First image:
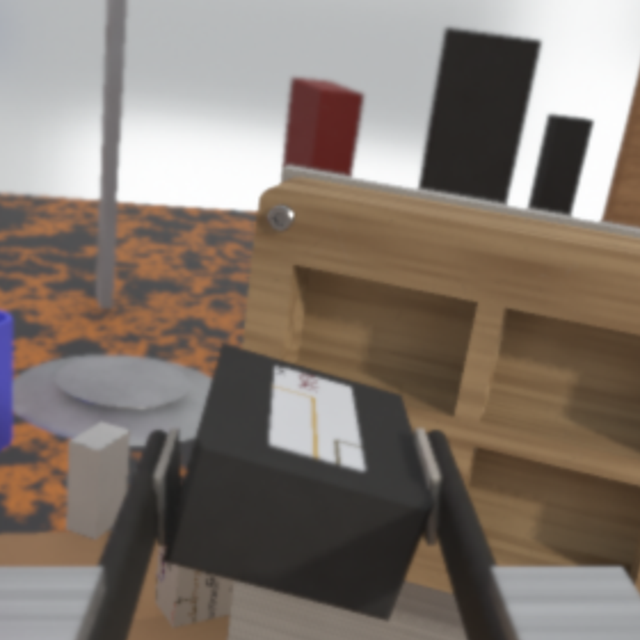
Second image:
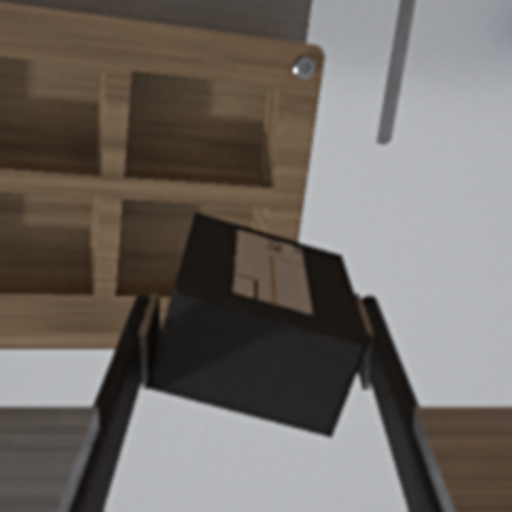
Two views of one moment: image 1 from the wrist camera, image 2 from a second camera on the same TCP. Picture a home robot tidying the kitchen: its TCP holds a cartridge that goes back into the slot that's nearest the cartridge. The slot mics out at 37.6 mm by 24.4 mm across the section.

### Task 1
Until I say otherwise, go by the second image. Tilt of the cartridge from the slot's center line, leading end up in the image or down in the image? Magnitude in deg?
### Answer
1° up
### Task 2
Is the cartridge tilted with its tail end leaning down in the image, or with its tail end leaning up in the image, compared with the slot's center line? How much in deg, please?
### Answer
1° down
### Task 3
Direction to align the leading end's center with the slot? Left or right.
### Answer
left
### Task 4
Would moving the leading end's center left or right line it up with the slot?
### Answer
left
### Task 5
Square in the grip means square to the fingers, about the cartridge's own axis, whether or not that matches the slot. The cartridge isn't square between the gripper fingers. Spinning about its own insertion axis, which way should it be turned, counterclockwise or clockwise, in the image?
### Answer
counterclockwise
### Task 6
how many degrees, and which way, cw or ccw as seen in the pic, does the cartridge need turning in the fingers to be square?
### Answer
17° ccw
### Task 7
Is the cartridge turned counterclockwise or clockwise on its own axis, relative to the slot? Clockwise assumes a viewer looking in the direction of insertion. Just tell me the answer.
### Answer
clockwise
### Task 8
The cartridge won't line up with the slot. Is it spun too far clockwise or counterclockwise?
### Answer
It's spun 9° too far clockwise.
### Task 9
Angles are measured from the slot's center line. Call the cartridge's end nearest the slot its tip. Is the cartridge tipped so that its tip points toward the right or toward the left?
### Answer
Its tip points toward the right.
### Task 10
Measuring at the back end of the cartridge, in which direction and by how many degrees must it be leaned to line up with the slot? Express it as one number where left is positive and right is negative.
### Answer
-17°
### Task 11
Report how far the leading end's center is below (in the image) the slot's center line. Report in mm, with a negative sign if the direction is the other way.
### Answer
-4.5
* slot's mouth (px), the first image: (373, 341)
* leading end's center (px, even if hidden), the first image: (296, 416)
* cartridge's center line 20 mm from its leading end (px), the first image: (296, 460)
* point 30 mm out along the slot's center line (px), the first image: (334, 388)
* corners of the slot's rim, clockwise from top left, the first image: (293, 264), (478, 302), (454, 417), (279, 376)
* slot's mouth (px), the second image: (193, 251)
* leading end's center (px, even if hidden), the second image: (256, 272)
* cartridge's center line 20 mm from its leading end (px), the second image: (256, 307)
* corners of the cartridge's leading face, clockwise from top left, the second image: (198, 215), (336, 256), (310, 326), (177, 288)
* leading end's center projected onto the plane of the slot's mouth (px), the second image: (215, 232)
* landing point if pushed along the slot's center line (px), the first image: (346, 359)
